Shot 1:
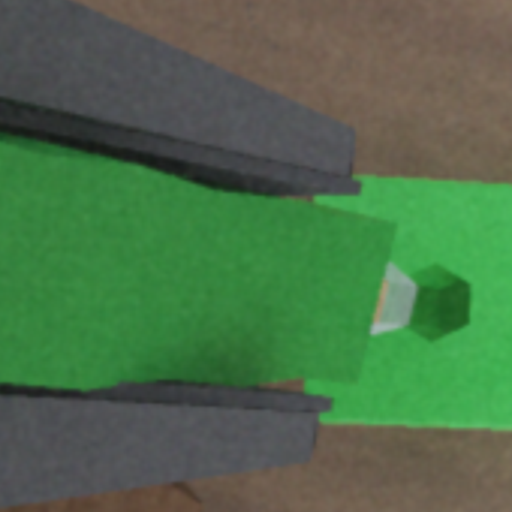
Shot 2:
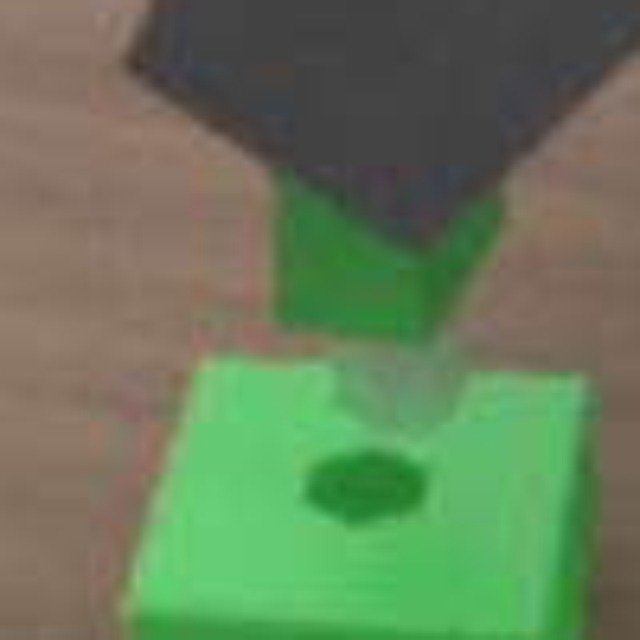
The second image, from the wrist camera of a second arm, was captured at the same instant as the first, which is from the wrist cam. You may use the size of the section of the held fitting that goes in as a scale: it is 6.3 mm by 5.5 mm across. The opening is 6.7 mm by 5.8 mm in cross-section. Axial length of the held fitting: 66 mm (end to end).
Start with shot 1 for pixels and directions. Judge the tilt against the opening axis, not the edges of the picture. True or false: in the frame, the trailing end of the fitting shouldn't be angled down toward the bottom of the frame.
True

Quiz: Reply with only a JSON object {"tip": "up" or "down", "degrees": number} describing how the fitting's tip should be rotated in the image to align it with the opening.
{"tip": "down", "degrees": 2}

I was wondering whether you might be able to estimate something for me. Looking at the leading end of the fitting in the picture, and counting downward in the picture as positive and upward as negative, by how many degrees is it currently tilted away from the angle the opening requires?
-2°

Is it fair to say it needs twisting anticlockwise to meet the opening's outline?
Yes

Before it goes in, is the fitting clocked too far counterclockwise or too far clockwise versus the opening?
clockwise

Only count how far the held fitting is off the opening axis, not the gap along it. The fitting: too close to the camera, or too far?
Too far
